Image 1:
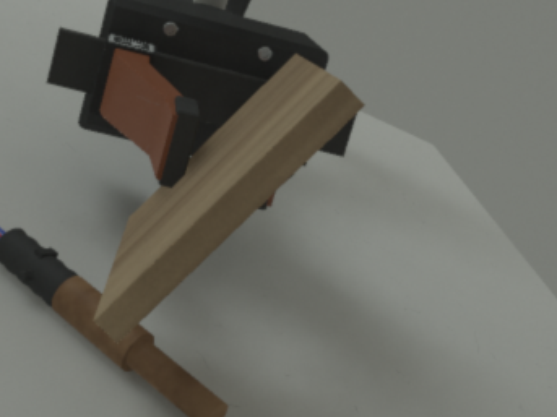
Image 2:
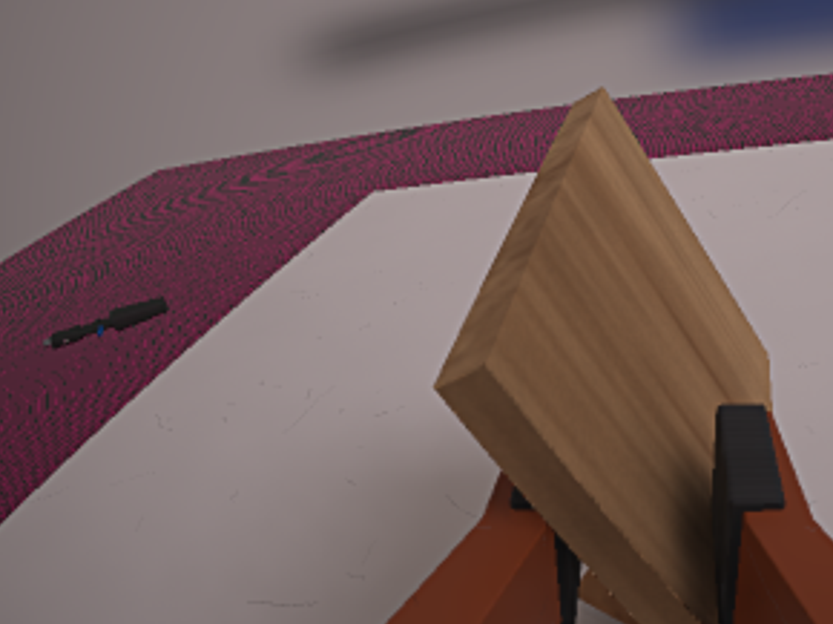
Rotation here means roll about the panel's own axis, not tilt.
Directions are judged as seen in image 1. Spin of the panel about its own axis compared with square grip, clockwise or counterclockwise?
Clockwise

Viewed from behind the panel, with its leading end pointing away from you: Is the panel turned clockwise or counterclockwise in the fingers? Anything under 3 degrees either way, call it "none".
Counterclockwise

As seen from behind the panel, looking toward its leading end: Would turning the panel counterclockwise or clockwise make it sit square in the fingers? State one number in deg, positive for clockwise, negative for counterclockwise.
31

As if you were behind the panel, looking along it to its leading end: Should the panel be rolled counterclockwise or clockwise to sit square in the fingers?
Clockwise
